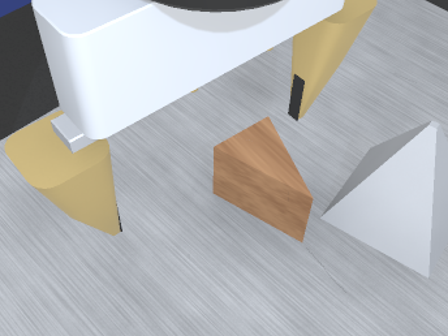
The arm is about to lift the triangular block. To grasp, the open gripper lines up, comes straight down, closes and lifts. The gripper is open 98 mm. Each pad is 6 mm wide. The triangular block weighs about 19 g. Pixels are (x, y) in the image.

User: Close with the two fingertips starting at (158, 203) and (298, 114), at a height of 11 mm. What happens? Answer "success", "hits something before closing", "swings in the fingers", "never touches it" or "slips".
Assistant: slips
